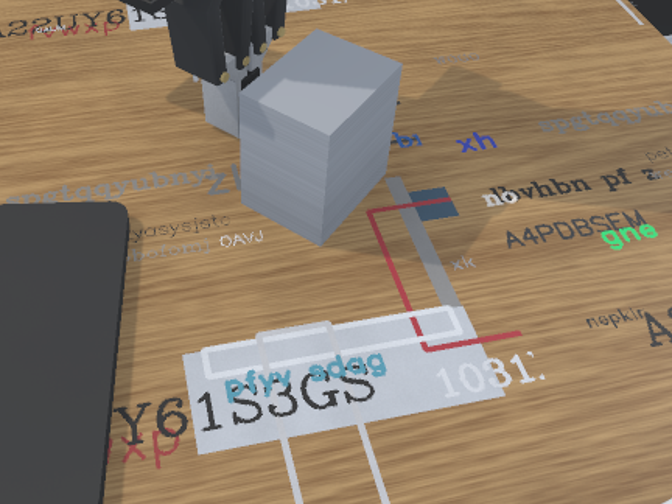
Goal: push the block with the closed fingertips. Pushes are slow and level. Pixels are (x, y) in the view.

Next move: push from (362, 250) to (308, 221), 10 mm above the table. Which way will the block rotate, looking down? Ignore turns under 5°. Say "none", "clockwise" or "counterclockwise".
clockwise

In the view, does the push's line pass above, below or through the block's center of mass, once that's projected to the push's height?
Below it

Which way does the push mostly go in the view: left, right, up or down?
left
